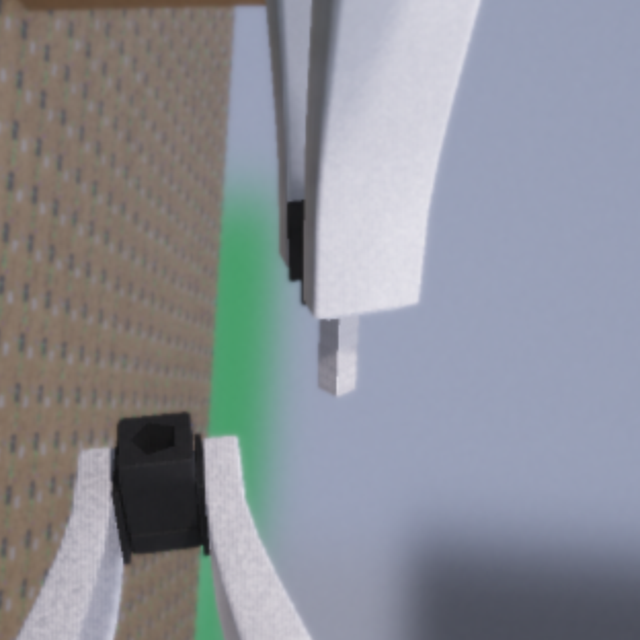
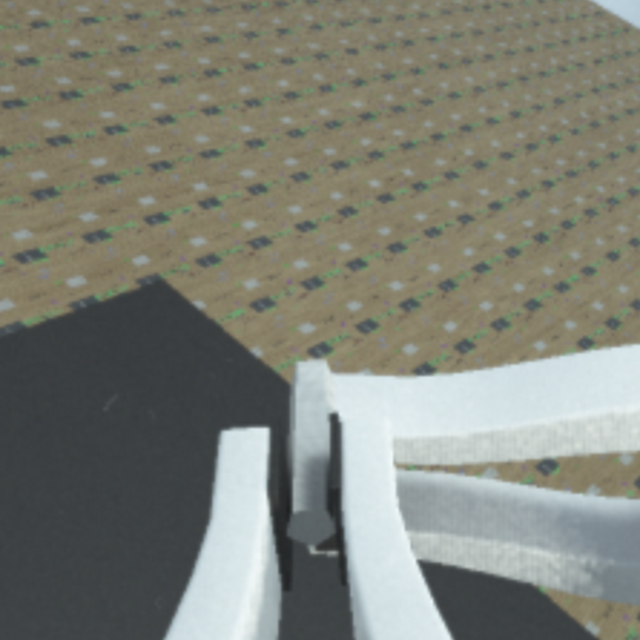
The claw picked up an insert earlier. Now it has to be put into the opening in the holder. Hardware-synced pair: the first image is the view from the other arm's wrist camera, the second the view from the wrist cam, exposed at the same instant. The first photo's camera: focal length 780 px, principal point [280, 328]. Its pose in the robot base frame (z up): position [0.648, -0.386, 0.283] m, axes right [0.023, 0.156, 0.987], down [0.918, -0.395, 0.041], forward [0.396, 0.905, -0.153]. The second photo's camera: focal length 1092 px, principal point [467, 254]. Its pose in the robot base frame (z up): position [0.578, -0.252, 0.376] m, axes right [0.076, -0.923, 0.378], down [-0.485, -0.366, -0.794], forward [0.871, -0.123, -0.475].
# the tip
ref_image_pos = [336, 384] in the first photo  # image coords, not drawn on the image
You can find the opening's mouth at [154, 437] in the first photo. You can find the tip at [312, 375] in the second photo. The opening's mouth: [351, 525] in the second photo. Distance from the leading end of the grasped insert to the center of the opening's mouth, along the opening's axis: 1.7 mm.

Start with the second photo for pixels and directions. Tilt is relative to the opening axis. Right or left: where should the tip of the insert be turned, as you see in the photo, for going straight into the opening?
left
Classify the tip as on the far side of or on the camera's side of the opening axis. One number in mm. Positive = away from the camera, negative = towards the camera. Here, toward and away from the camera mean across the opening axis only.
-34.1
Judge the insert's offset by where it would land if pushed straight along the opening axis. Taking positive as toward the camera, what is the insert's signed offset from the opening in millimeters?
+34.1 mm
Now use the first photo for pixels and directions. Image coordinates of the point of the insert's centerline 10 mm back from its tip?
[337, 340]
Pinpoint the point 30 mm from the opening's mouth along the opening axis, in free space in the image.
[134, 293]
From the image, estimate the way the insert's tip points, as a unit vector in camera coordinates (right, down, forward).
[0.01, 0.82, 0.57]
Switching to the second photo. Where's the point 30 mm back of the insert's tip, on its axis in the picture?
[311, 512]
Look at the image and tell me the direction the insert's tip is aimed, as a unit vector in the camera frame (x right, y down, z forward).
[-0.11, -0.51, 0.85]
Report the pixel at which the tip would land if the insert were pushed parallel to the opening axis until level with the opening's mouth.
[312, 369]
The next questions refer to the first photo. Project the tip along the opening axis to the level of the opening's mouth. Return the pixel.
[335, 391]
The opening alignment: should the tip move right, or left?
left
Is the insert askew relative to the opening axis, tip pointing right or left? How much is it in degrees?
0°
